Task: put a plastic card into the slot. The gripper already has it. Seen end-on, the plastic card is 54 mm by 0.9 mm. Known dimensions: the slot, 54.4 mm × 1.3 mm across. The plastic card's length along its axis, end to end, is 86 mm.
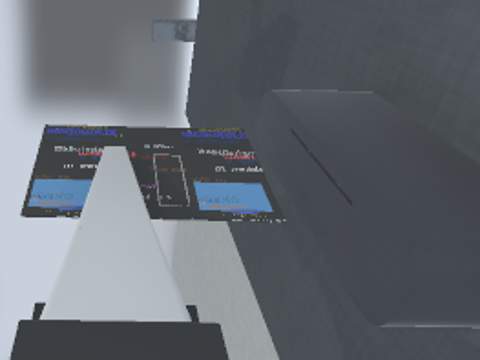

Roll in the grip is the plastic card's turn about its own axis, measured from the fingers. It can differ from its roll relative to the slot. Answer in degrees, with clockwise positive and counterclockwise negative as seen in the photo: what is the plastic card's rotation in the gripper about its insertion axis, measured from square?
+6°
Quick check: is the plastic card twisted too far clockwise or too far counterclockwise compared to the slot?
clockwise
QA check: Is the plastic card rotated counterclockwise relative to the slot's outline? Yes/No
No
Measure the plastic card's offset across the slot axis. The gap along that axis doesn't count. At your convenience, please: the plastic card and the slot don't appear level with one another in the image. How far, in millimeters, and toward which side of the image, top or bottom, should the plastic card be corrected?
Toward the top, 3.5 mm
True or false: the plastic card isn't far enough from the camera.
True
